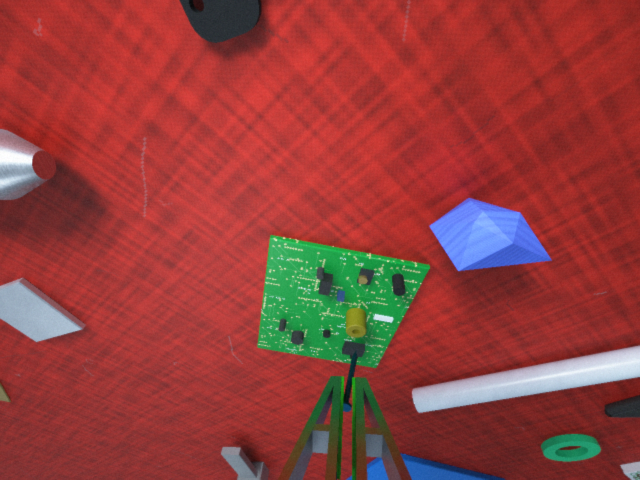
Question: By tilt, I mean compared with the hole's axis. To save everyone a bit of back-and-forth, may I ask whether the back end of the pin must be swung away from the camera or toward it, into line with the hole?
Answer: Away
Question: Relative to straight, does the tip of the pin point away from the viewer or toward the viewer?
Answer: away
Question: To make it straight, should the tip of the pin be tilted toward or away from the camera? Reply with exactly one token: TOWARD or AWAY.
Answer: TOWARD
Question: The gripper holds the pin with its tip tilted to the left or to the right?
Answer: The tip is tilted to the right.
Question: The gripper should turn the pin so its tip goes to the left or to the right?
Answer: So the tip goes to the left.
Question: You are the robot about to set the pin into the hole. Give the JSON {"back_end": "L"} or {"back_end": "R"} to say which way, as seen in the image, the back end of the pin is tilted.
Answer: {"back_end": "L"}
